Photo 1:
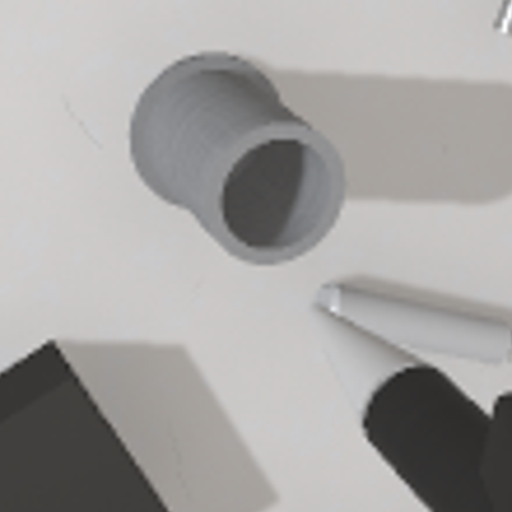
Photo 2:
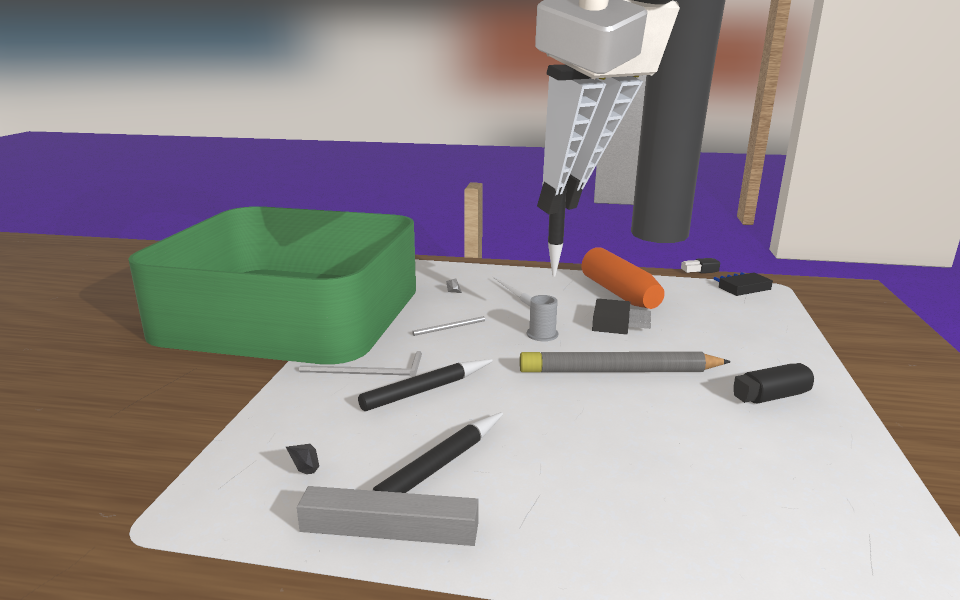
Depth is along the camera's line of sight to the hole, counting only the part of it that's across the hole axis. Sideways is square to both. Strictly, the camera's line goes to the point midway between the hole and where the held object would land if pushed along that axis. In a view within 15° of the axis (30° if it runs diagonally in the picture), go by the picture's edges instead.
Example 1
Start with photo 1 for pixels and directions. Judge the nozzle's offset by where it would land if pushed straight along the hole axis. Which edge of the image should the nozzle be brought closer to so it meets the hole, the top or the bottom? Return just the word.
top
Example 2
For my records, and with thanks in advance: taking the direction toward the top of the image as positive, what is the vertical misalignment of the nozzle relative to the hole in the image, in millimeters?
-7.5 mm
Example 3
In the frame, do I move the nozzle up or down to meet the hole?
up
